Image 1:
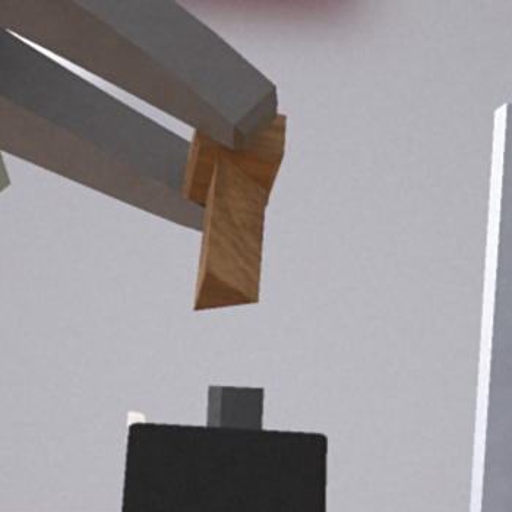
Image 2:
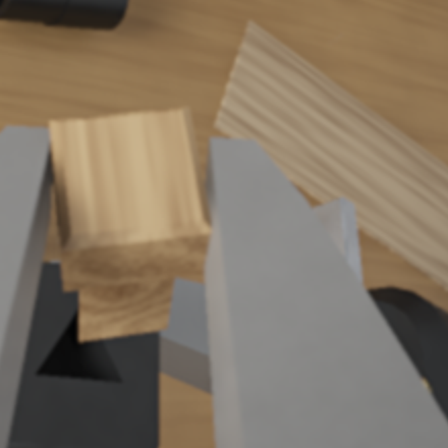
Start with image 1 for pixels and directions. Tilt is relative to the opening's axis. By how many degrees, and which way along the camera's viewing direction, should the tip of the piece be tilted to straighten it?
15.1° away from the camera
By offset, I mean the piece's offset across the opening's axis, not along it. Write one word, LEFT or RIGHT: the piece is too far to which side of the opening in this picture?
LEFT
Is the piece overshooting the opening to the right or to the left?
left
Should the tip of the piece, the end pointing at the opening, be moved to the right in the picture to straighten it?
Yes
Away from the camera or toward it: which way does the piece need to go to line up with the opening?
toward
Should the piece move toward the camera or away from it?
toward
